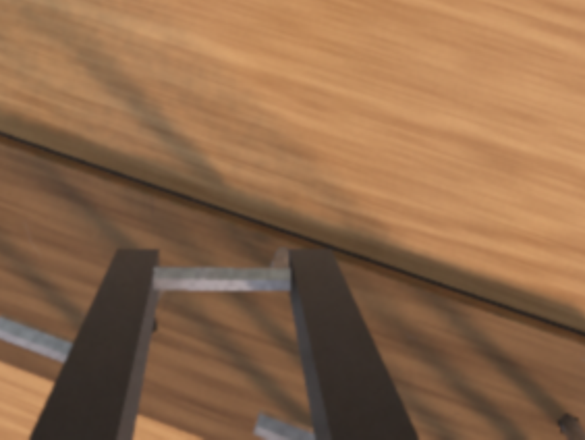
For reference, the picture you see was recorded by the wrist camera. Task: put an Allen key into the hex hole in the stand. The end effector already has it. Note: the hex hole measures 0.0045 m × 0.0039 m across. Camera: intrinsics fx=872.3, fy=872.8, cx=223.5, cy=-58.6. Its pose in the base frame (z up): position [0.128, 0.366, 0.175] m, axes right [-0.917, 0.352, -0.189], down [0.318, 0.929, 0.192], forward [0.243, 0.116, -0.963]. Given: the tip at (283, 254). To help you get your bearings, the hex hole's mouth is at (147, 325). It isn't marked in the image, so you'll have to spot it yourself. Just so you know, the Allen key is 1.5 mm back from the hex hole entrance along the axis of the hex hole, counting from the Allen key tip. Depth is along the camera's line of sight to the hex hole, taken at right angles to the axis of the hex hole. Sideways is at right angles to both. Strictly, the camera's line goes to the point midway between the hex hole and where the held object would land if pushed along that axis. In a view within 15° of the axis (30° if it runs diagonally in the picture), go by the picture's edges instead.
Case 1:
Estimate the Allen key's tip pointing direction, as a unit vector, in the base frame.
[0.25, 0.39, -0.88]
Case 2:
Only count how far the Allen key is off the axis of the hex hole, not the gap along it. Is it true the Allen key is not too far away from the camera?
Yes
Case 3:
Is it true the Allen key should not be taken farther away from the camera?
No
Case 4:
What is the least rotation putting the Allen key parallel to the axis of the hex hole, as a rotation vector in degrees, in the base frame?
[-9, 4, -1]
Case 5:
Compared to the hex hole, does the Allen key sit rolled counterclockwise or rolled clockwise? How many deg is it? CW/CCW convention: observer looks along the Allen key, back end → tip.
Can't tell exactly from this view: probably between 11.0 degrees counterclockwise and 39.0 degrees counterclockwise. I'd look again from closer, or from another side.
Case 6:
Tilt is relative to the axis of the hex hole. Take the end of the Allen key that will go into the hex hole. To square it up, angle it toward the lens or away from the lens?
Toward the lens
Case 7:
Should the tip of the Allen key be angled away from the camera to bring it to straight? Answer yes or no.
no
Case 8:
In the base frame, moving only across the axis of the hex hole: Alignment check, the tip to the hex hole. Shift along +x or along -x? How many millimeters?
+x, 31.9 mm
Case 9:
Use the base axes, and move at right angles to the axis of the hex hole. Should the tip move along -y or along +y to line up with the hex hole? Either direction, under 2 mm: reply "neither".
+y
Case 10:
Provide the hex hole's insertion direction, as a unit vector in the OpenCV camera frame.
[0.10, 0.11, 0.99]
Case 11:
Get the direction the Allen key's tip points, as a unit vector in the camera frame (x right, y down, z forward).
[0.08, 0.28, 0.96]
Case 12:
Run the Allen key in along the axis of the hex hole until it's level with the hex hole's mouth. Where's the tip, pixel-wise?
(283, 253)
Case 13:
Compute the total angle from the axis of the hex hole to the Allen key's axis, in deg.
9.8 degrees
